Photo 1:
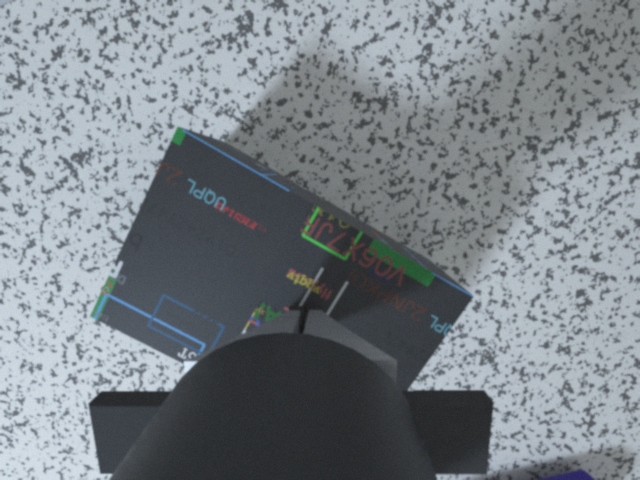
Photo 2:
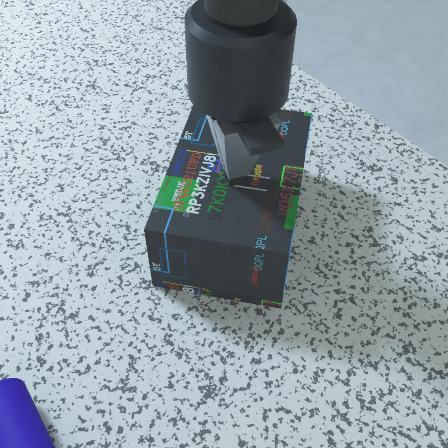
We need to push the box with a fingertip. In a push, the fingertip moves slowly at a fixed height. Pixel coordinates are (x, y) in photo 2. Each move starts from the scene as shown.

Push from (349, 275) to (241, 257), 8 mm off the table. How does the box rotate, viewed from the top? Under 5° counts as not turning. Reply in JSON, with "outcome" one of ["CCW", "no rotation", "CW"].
{"outcome": "CW"}

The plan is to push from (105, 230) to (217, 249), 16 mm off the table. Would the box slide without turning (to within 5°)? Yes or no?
No

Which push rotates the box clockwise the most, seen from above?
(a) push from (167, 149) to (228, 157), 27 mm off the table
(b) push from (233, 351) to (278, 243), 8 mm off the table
(a)
